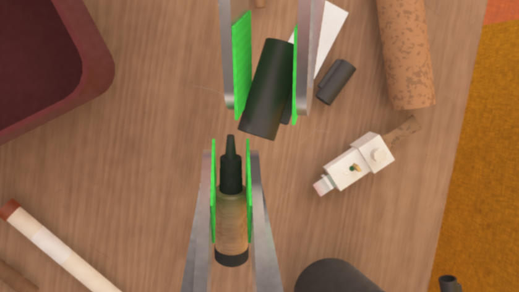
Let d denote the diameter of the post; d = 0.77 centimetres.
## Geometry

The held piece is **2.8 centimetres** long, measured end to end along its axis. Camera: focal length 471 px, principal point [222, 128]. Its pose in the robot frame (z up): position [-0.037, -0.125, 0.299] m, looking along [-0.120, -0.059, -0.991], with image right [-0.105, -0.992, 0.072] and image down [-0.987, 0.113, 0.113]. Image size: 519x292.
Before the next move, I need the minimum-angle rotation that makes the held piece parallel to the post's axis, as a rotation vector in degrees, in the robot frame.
[-6, -17, 19]
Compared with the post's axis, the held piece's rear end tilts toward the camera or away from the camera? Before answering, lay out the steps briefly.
If it were straight, the held piece would be seen about 68° from end-on
It's seen about 89° from end-on
Its rear end leans 89 - 68 = 21° away from the camera, so its leading end points toward the camera
=> away
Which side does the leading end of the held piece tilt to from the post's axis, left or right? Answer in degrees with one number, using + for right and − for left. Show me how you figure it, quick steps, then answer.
Leading end at [255, 135]
20 mm back along its center line: [276, 70]
If it were straight, that would be at [256, 69]
The difference has a component of 20.8 px right
At about 3.47 px/mm, that's 20.8 / 3.47 = 6.0 mm
Its rear end leans asin(6.0 / 20) = 17° that way, so its leading end points left
=> -17
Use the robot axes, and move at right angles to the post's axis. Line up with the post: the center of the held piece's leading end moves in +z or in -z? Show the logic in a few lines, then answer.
Move right ≈ -7.7 mm, along [-0.10, -0.99, 0.11]
Move away from the camera ≈ 8.1 mm, along [0.24, -0.14, -0.96]
z: -7.7 × 0.11 + 8.1 × -0.96 = -8.6 mm
=> -z
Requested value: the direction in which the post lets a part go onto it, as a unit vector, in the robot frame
[-0.97, 0.07, -0.25]
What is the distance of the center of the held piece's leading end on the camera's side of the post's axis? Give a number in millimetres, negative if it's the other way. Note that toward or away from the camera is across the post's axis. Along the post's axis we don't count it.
8.1
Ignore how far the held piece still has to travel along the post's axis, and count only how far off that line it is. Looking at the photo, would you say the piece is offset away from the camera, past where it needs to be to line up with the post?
No
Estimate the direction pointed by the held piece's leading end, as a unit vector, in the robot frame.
[-0.91, 0.40, 0.06]
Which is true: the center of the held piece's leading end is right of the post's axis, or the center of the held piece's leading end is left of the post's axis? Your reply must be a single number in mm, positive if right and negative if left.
7.7
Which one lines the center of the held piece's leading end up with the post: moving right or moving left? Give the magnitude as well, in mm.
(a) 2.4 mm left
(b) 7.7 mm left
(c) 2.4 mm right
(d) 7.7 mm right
b
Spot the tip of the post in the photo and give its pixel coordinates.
[230, 135]
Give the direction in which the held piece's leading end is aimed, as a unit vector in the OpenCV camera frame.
[-0.30, 0.95, 0.03]
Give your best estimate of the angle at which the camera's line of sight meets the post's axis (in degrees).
68°
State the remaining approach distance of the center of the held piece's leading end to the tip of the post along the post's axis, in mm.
3.3 mm
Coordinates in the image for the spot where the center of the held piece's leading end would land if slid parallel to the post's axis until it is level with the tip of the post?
[255, 145]
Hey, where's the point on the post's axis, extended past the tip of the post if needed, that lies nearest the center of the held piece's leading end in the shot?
[230, 125]
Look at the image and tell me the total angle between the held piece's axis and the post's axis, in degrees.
27°
